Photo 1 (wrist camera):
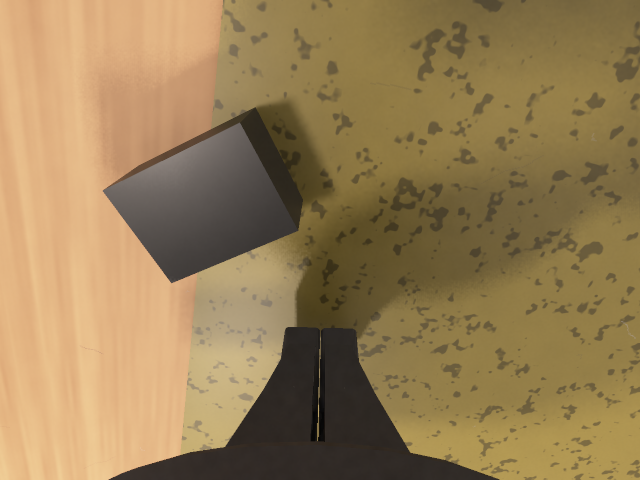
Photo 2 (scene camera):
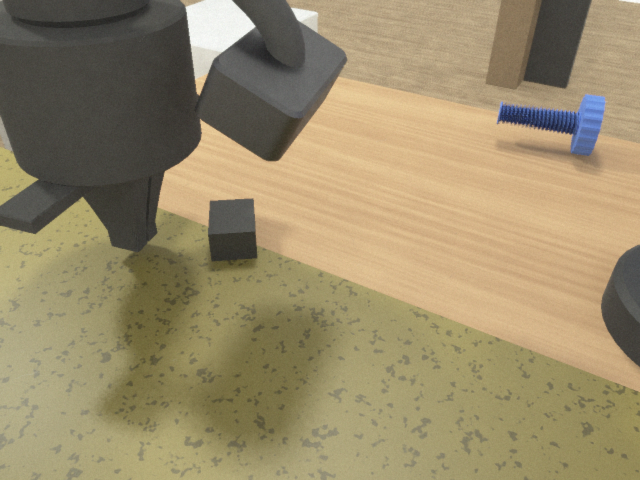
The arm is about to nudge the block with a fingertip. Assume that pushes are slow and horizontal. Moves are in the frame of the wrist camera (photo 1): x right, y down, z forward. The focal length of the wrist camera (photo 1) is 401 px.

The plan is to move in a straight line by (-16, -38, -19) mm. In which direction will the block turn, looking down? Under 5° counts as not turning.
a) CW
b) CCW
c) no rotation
b
